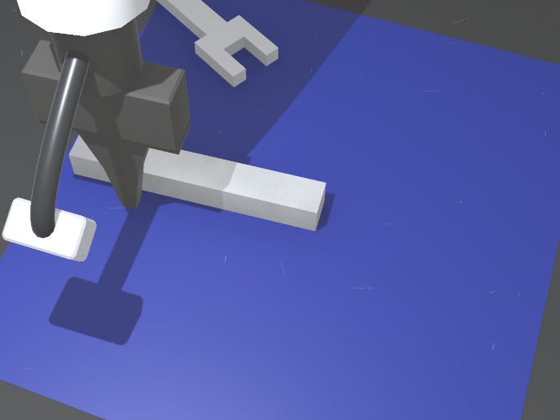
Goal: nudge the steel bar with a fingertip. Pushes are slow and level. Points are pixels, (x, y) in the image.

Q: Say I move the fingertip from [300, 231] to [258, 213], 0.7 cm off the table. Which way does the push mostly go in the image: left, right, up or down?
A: left

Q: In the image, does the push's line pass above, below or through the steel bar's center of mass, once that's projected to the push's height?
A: Through it

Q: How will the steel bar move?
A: It slides along with almost no turn.
